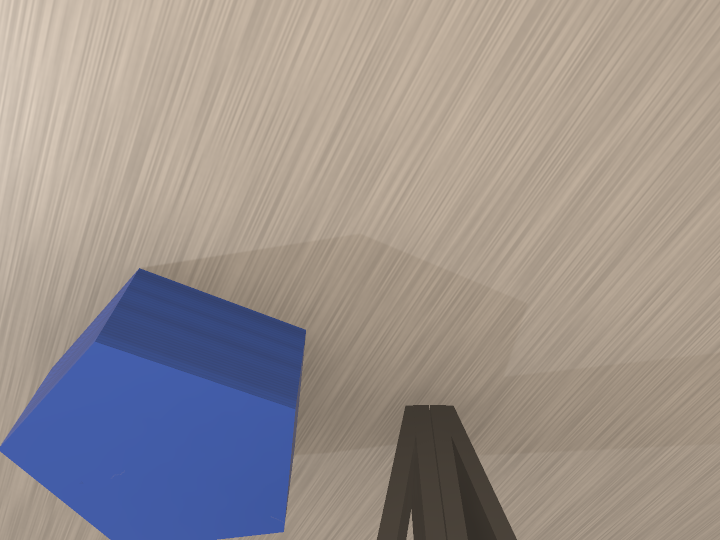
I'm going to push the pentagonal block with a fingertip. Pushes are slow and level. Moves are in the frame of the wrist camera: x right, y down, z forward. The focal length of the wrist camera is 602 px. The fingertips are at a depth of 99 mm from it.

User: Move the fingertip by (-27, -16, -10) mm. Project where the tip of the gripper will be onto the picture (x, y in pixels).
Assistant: (250, 352)

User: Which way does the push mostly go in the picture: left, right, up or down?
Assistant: left

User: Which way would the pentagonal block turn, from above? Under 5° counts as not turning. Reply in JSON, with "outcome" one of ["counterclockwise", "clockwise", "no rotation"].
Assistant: {"outcome": "counterclockwise"}
